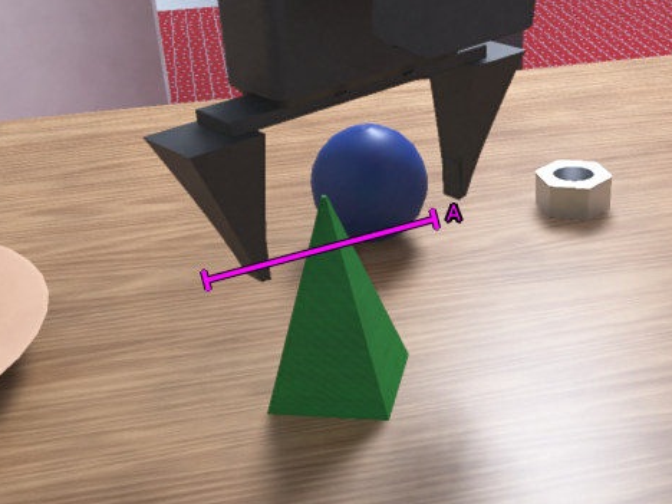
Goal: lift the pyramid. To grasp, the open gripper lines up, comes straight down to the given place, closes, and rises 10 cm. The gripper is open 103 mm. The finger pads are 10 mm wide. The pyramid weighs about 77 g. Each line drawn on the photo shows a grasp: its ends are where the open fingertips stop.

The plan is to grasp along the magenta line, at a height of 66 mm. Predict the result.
It's held firmly, and lifts cleanly.
